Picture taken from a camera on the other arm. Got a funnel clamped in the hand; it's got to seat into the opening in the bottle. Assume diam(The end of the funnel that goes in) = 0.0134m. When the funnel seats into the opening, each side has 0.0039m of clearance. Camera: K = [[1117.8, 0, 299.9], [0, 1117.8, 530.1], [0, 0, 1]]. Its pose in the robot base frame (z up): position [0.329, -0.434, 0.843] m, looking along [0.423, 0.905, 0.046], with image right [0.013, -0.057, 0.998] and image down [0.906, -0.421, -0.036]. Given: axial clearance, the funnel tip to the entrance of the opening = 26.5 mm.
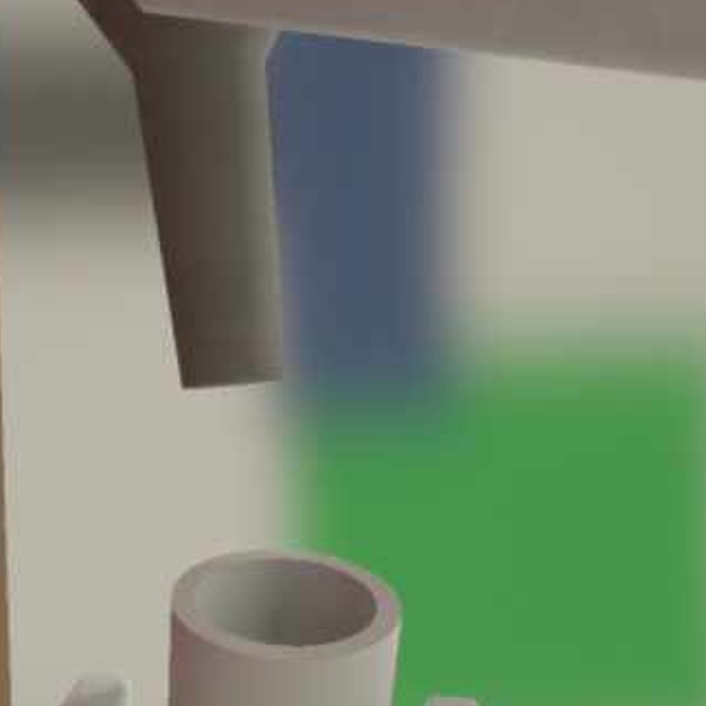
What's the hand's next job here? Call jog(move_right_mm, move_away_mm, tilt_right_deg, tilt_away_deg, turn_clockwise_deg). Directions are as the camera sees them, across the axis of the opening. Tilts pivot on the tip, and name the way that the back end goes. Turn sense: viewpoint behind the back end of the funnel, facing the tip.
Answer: jog(7.2, 3.1, 10, -20, 0)
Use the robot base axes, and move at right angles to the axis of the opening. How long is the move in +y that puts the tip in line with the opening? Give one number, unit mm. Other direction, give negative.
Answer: 2.7
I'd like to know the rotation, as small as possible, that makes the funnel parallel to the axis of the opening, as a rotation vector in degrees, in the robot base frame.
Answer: [2, 9, 20]
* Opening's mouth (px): (286, 599)
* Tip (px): (233, 383)
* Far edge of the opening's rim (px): (286, 559)
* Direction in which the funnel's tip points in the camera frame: [0.11, 0.99, 0.09]
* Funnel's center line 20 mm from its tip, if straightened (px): (243, 183)
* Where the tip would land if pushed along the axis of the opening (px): (222, 608)
